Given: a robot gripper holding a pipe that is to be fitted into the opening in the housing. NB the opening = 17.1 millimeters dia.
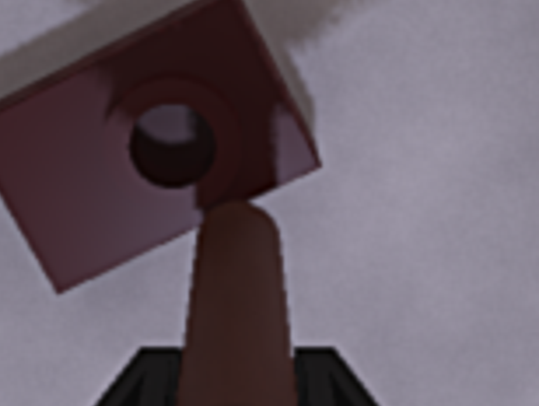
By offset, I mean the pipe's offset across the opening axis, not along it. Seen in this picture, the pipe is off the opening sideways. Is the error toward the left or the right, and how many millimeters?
Toward the right, 14.8 mm

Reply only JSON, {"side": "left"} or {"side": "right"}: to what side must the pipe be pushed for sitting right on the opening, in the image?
{"side": "left"}

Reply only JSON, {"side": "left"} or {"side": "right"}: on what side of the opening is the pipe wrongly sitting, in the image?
{"side": "right"}

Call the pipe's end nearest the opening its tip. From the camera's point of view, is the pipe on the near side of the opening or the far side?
The far side.
